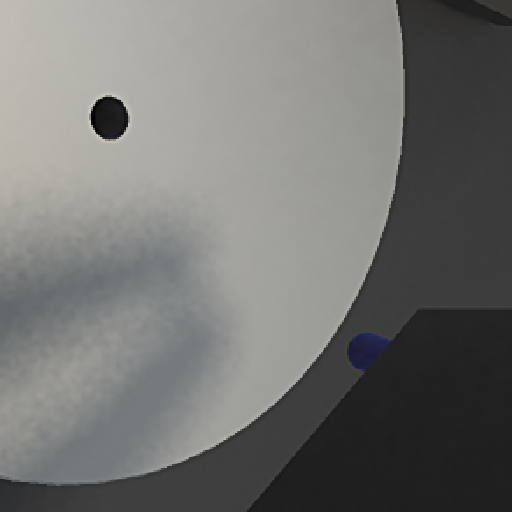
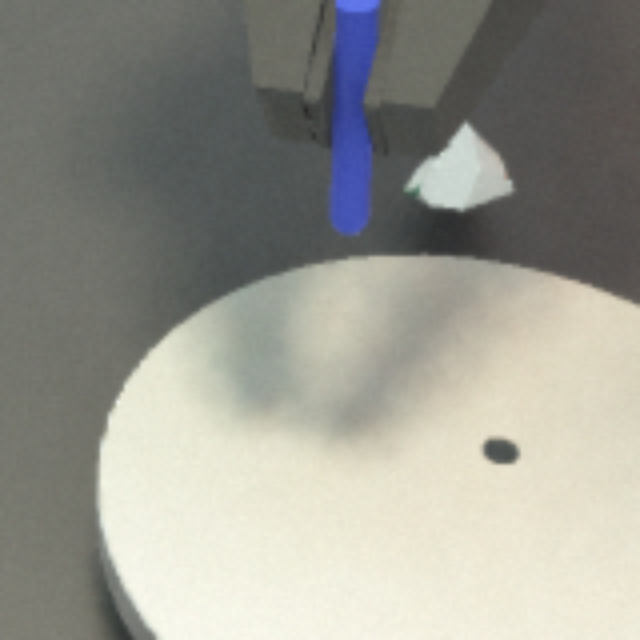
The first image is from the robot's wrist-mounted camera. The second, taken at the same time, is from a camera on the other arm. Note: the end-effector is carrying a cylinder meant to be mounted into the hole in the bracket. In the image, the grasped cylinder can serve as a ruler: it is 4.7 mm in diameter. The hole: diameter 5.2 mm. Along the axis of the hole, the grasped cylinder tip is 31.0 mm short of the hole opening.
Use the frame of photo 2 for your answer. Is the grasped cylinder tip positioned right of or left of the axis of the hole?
left
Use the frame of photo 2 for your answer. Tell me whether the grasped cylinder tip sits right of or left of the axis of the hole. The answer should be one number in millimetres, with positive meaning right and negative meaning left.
-25.0
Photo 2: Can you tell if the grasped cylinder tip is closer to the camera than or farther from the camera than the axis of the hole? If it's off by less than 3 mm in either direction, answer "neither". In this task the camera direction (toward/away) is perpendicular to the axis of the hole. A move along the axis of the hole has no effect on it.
neither
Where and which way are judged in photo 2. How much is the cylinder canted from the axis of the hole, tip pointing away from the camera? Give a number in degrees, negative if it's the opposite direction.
-1
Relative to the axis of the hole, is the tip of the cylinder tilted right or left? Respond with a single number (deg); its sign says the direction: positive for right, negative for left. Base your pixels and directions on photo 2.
6
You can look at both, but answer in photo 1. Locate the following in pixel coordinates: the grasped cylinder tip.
[352, 345]
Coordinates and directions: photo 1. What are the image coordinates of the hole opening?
[110, 118]
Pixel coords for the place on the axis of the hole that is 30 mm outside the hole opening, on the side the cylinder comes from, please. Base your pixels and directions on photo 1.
[292, 149]
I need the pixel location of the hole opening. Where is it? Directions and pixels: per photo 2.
[500, 451]
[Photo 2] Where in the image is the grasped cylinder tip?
[349, 230]
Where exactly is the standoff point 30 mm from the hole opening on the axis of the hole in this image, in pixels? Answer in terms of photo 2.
[551, 277]
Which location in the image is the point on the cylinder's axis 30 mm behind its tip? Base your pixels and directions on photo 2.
[357, 6]
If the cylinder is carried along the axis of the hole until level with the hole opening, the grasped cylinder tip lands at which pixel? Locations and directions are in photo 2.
[318, 411]
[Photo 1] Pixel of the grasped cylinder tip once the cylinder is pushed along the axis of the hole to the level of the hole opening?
[179, 292]
